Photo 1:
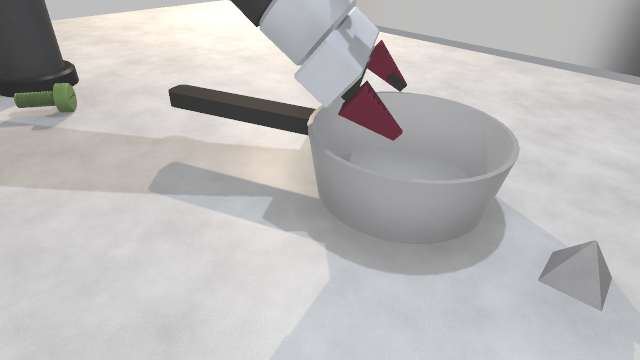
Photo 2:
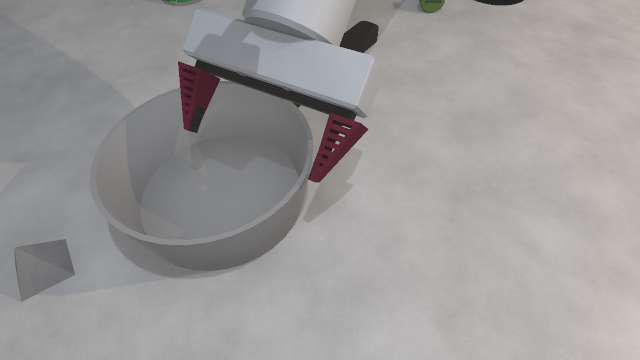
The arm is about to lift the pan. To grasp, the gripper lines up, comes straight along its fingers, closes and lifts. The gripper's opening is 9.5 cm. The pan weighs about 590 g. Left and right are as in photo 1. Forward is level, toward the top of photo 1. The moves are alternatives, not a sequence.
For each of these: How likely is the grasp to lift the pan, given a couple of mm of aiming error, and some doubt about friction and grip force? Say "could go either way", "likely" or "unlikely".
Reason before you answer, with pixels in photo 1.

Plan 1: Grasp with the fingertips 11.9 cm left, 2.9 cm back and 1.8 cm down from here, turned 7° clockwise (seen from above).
Open fingertips: [215, 171] and [275, 117]
Their height above the table: 3.8 cm
Way in: a finger hits the pan at [254, 98].
Answer: unlikely

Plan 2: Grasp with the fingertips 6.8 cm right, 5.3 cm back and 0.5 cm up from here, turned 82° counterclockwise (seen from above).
Open fingertips: [444, 122] and [592, 147]
Their height above the table: 6.1 cm
Way in: clear.
Between the pads: nothing. They close 0.6 cm to the side of it.
Answer: unlikely
